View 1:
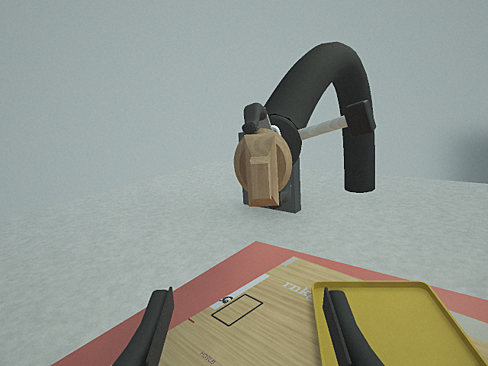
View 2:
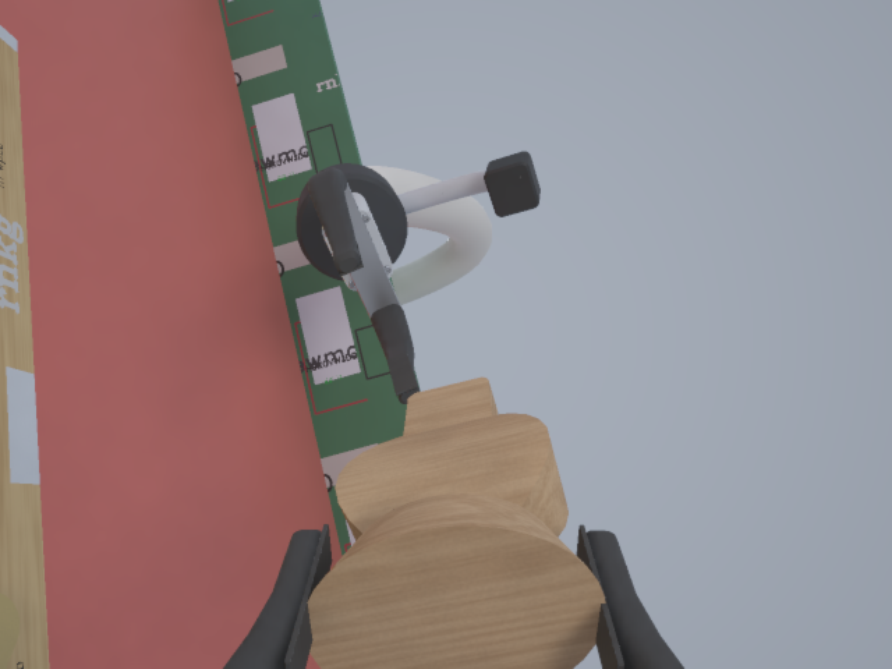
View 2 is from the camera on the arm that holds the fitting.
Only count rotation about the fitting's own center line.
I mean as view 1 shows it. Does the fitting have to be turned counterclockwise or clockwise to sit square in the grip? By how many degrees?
counterclockwise, 16 degrees
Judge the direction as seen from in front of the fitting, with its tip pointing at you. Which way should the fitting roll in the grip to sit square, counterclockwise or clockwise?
counterclockwise
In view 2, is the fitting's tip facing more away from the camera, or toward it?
away
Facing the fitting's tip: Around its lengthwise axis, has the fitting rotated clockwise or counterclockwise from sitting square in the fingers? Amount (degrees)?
clockwise, 16 degrees
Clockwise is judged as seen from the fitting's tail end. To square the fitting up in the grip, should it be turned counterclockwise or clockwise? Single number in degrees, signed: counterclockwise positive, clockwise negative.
-16
